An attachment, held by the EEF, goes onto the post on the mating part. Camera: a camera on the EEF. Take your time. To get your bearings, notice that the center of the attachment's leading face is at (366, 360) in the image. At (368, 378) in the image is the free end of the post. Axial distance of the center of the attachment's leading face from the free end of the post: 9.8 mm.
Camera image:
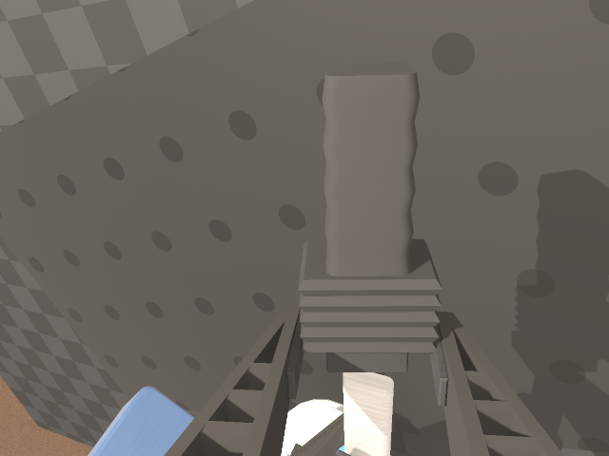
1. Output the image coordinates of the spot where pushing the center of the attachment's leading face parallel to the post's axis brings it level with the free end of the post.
(365, 391)

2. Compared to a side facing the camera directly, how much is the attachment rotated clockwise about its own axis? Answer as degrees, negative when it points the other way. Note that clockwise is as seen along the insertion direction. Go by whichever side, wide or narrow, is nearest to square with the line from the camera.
-3

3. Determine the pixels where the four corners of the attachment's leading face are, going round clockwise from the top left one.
(327, 347), (403, 347), (408, 373), (326, 373)

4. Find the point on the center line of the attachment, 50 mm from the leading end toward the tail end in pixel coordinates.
(368, 115)

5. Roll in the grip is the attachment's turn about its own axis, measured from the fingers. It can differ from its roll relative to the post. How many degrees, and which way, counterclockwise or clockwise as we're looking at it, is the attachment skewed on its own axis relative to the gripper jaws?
3 degrees counterclockwise

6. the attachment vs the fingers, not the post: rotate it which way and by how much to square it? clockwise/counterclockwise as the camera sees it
clockwise, 3°

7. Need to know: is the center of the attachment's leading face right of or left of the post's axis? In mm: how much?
left, 0.5 mm

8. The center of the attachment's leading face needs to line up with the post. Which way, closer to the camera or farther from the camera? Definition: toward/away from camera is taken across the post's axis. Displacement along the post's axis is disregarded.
farther

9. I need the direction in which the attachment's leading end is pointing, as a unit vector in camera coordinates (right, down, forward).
[0.03, 0.91, 0.40]

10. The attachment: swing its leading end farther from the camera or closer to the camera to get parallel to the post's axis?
farther

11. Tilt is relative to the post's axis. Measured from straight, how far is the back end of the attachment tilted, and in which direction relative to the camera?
11°, away from the camera

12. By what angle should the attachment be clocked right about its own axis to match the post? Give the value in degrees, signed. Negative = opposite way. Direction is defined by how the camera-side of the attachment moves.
-20

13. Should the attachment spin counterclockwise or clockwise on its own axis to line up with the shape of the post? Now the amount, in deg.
clockwise, 20°
